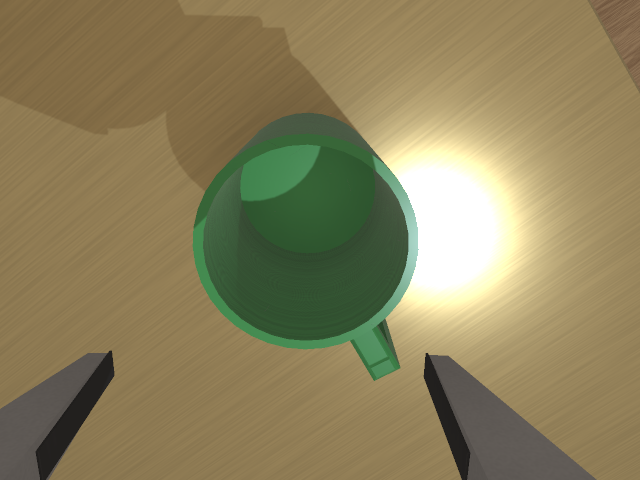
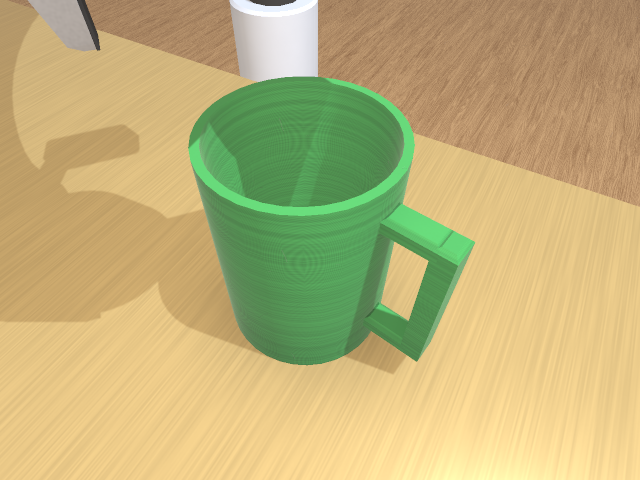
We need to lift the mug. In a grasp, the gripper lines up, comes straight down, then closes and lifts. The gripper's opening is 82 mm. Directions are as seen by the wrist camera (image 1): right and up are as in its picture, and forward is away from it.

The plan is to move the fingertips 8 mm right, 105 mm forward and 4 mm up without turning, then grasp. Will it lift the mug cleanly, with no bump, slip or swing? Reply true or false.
true
